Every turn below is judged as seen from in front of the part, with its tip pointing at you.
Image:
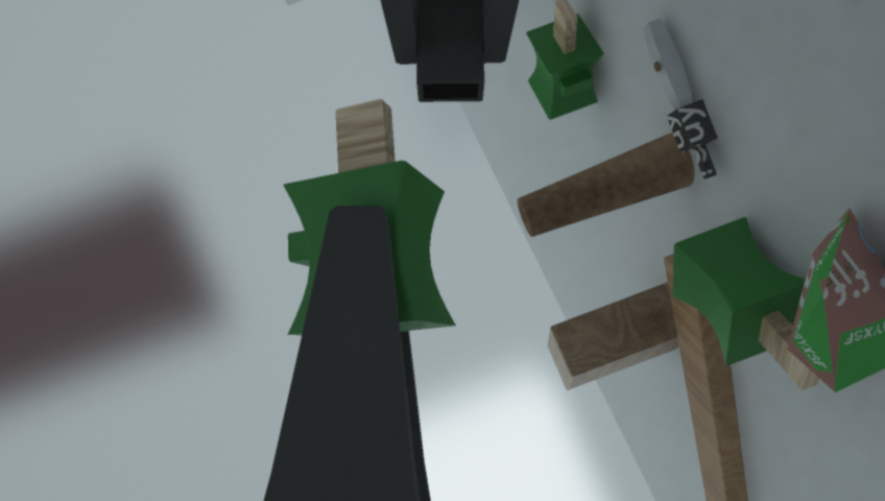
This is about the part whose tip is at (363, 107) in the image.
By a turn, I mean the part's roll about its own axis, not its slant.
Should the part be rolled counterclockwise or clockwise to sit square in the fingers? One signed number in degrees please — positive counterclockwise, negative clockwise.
+19
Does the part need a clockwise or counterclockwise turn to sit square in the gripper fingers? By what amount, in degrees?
Counterclockwise, 19 deg
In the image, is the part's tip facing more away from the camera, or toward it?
Away
